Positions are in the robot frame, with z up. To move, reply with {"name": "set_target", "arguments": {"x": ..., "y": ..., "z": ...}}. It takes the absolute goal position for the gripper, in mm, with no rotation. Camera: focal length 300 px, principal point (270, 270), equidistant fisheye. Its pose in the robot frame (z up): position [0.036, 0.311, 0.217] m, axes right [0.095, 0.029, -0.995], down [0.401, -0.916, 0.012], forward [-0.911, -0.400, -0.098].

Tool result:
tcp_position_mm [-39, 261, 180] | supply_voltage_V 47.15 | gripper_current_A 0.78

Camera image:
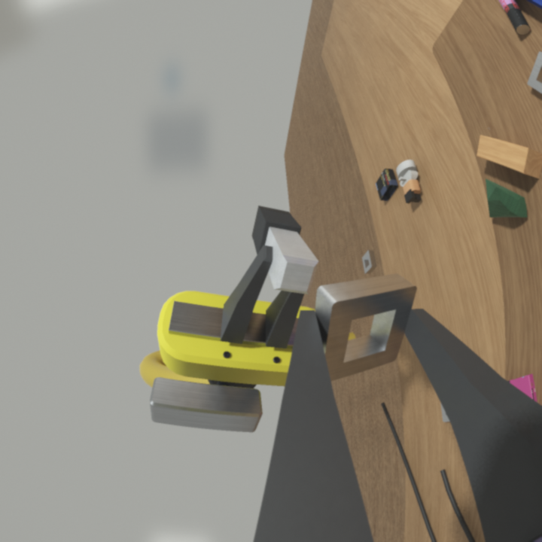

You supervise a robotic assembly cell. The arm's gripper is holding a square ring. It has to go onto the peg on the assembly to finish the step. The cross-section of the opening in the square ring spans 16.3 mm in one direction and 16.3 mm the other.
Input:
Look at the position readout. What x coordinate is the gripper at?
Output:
-39 mm
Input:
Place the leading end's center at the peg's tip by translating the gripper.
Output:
{"name": "set_target", "arguments": {"x": -73, "y": 261, "z": 193}}
